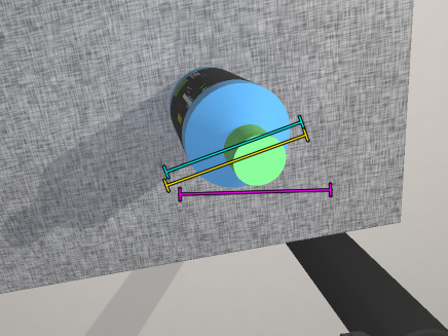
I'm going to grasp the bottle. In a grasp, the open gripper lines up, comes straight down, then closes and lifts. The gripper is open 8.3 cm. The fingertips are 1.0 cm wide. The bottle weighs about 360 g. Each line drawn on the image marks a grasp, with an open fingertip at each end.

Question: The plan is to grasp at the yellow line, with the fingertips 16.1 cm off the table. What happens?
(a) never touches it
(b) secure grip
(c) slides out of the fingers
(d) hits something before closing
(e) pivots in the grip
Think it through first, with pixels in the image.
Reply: Open fingertips: (166, 185) and (305, 134)
Way in: clear.
The fingers overlap it by 1.8 cm from their tips.
Width at the pads: 2.8 cm
Once gripped, the pads press on it head-on.
Weight: about 360 g
Center of mass: (221, 121), 0.2 cm horizontally from the middle of where it's gripped
The pads can hold that.
Answer: b
